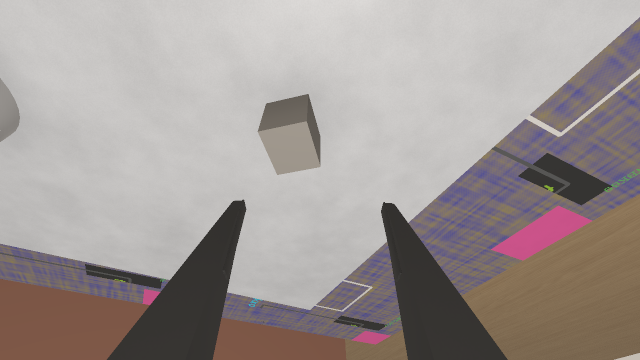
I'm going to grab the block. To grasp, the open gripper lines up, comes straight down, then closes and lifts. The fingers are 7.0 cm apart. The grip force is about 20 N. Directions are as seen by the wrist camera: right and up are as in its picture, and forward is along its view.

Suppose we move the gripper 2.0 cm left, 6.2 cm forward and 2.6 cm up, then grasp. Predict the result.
It slips out as the fingers close.

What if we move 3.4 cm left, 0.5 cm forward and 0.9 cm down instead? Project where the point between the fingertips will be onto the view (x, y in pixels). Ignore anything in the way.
[249, 221]

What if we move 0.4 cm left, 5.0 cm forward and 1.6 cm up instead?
[309, 176]

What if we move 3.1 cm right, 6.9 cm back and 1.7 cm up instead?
[424, 163]
